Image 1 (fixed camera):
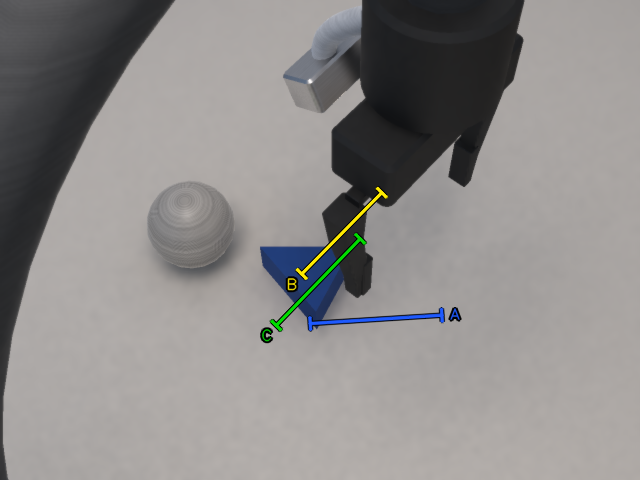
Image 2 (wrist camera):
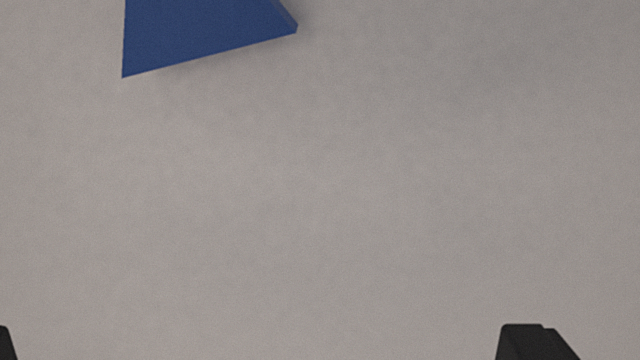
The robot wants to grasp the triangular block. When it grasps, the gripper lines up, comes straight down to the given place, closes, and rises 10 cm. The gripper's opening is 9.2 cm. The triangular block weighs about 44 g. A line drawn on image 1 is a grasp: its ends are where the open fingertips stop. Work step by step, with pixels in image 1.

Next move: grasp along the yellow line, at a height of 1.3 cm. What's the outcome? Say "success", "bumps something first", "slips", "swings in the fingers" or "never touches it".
Open fingertips: (301, 274) and (381, 192)
Way in: a finger hits the triangular block at (293, 259).
Answer: bumps something first
